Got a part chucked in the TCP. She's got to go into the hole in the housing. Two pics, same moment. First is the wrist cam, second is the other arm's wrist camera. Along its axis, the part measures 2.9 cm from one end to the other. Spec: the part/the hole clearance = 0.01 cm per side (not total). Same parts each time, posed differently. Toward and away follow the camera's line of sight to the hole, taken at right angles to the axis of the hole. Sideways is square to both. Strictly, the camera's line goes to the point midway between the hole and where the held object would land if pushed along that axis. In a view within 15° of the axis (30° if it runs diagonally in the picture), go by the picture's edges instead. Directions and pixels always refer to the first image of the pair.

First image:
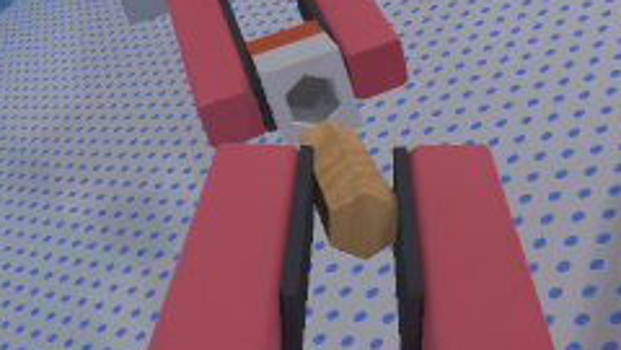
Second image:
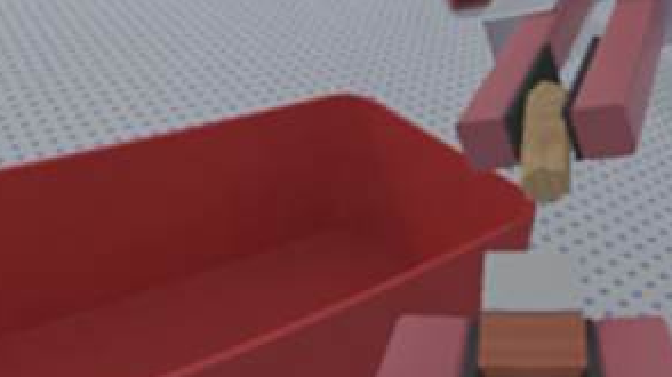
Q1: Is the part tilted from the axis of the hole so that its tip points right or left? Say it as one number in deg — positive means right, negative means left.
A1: 2
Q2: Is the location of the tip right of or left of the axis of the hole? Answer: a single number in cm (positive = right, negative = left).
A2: -0.20

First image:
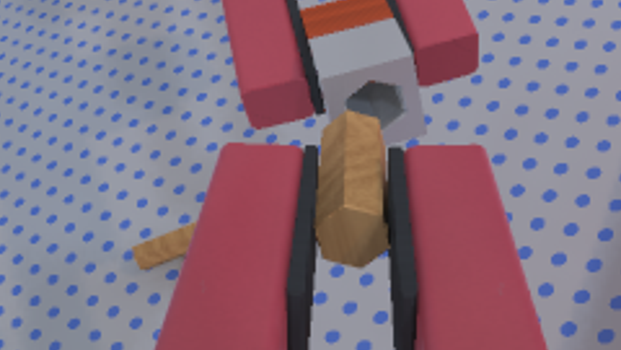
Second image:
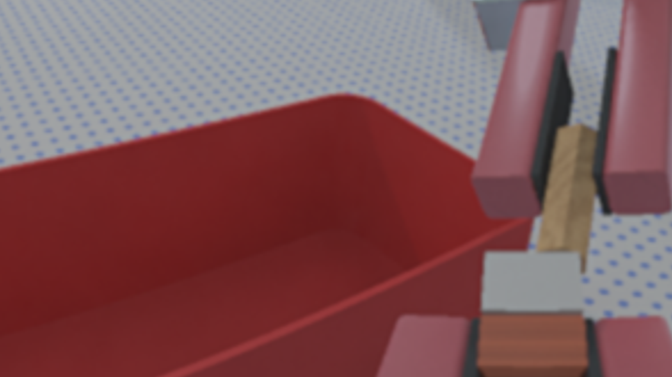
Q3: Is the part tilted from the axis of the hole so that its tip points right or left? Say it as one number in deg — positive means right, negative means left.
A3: 8
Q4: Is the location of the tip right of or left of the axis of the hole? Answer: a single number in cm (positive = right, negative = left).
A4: -0.47

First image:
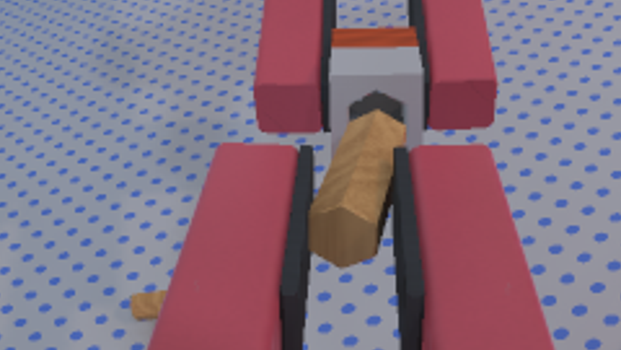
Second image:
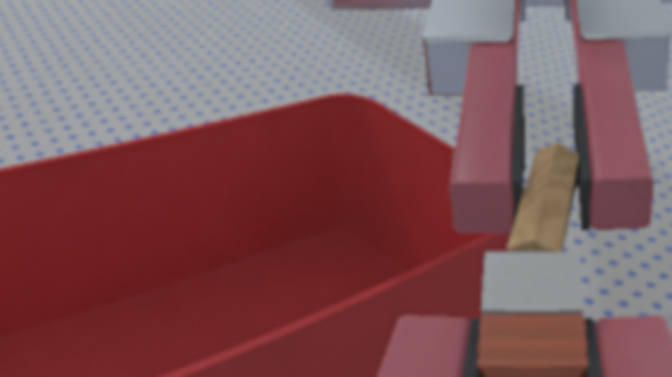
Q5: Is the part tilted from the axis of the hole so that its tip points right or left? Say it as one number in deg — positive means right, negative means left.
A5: 10
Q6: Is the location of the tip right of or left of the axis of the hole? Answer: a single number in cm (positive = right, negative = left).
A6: -0.01

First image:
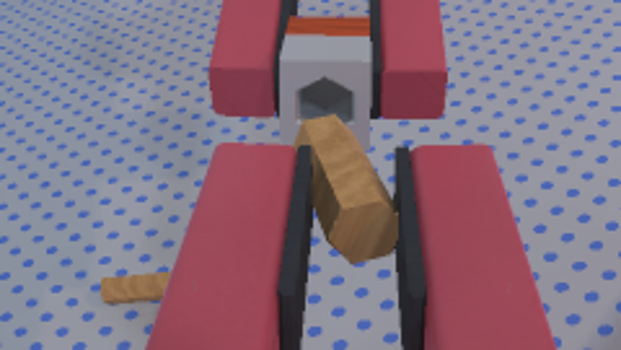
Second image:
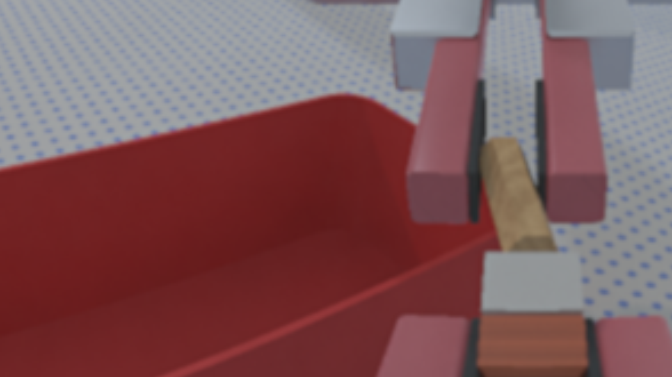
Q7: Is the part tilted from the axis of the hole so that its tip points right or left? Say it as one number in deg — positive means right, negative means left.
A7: -12
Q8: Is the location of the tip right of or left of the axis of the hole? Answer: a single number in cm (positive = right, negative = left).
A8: 0.02

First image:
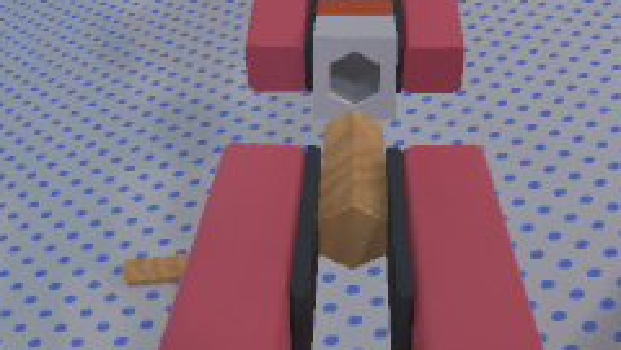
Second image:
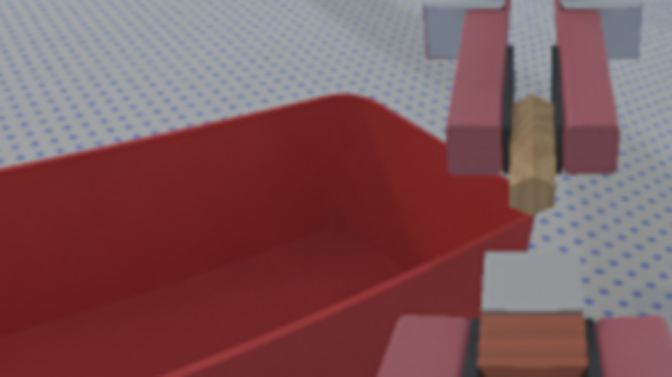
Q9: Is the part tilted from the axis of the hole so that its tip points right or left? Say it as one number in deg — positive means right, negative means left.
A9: 0
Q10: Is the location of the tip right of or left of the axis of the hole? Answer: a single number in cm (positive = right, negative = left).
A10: 0.00

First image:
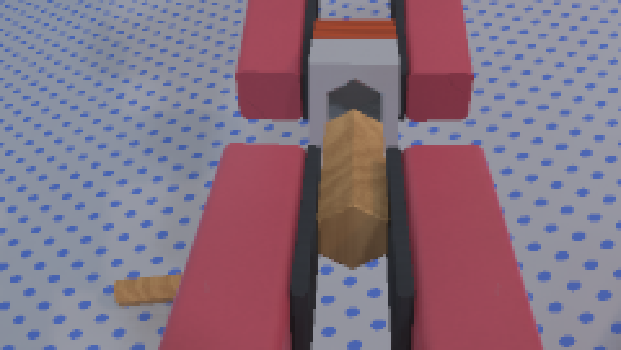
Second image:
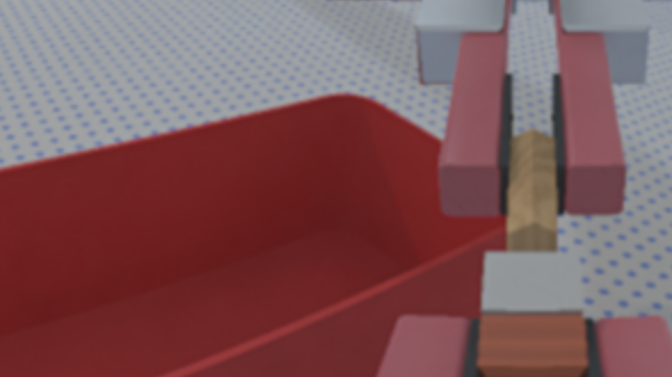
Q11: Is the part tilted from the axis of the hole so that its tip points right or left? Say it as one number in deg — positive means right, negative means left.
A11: 0
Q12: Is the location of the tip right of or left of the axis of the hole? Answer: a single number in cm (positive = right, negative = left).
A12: 0.00
